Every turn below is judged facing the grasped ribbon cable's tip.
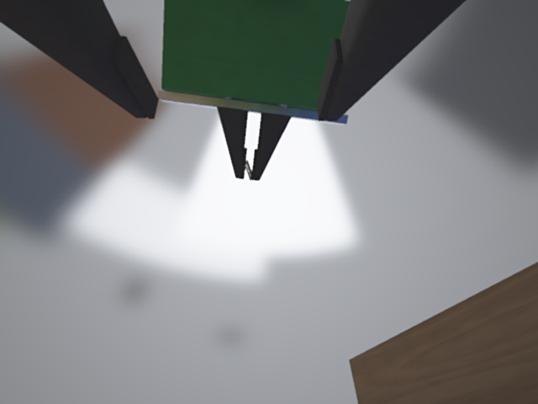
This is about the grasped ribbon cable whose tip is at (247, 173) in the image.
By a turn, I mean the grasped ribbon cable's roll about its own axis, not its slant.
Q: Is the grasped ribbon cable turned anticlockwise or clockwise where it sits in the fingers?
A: anticlockwise
